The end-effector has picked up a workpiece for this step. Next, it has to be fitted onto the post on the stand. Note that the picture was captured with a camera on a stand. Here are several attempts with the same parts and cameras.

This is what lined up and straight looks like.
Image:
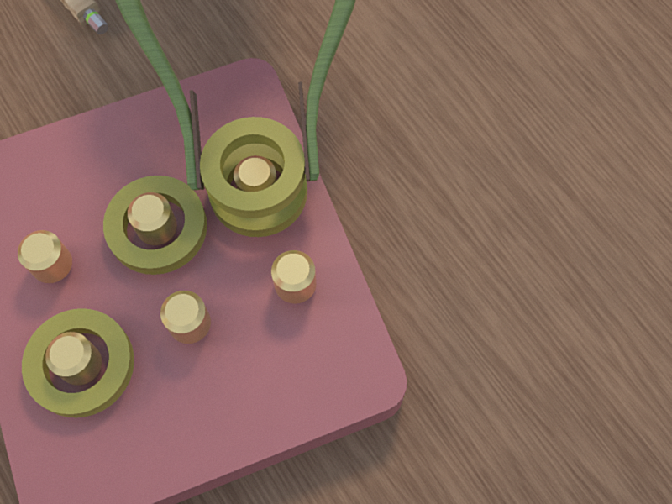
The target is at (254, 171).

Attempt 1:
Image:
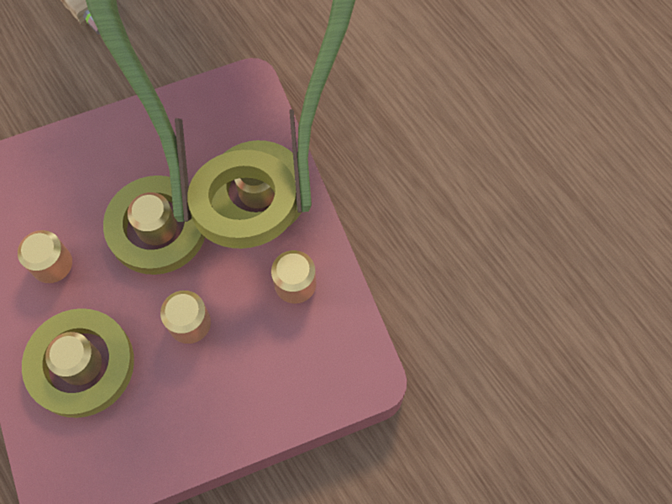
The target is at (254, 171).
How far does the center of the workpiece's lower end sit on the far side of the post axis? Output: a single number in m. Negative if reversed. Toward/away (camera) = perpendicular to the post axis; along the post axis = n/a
-0.014

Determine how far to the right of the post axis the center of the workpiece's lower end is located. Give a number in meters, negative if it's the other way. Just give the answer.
-0.006

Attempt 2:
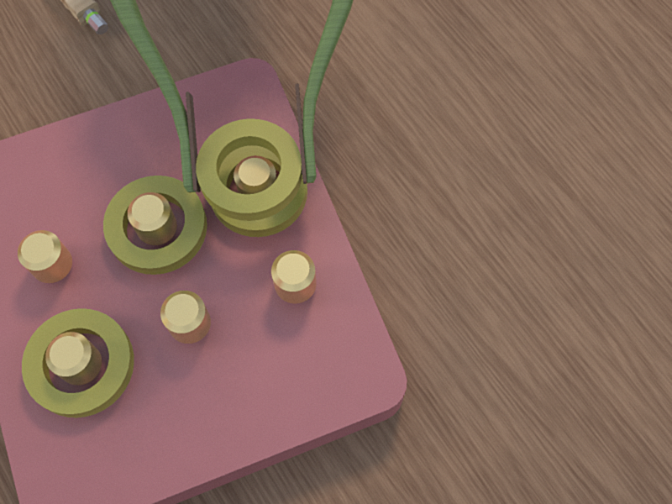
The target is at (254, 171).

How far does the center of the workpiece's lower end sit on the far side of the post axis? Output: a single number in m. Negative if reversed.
-0.001

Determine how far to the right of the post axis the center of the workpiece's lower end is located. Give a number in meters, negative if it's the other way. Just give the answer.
-0.001

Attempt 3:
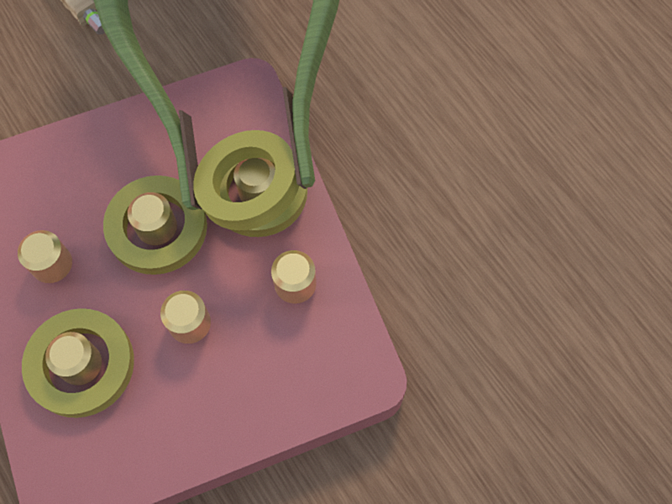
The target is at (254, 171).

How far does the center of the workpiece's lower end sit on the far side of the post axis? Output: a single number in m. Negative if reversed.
-0.007

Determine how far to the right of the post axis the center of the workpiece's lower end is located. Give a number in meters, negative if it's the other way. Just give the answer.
-0.002

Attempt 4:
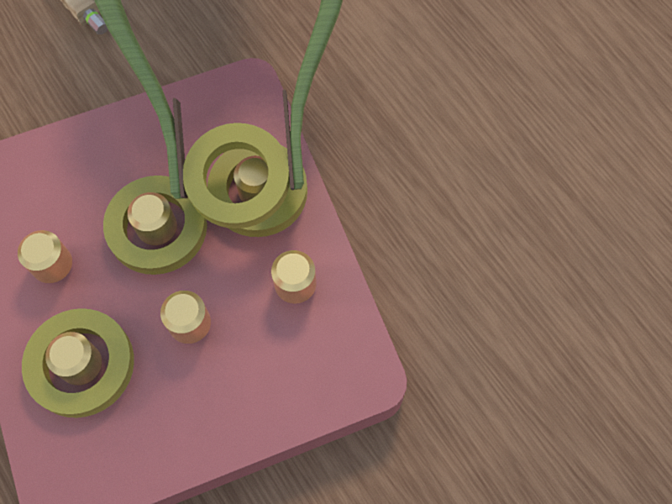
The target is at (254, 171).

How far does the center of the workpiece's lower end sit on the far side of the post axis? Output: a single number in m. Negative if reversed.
-0.003

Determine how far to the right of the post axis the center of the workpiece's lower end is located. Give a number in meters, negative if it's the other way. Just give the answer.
-0.006

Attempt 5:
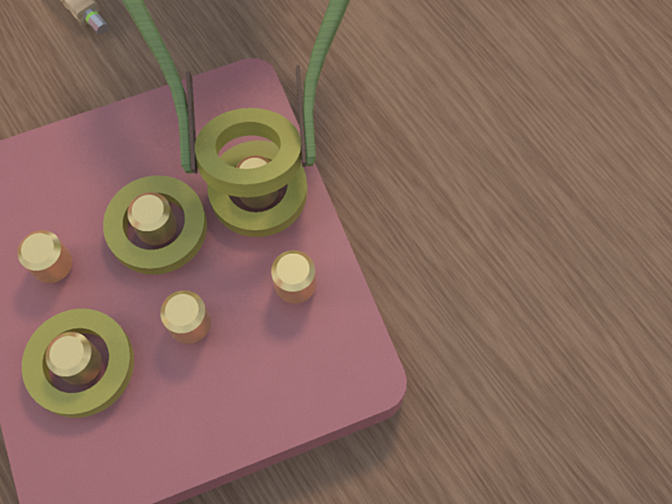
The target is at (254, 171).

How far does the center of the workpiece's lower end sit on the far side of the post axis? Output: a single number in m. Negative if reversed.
0.003

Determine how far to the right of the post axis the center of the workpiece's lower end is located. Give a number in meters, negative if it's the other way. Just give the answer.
-0.001
